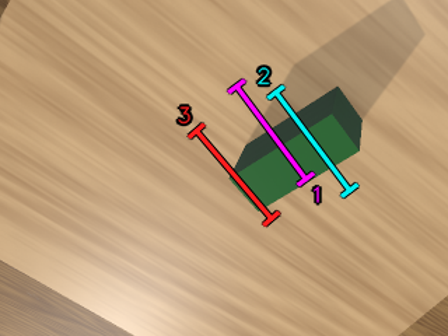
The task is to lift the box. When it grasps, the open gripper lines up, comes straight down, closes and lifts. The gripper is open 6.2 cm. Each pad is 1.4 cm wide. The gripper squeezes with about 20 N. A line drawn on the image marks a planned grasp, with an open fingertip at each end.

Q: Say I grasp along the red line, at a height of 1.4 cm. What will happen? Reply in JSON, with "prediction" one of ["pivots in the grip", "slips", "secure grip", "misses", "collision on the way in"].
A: {"prediction": "misses"}
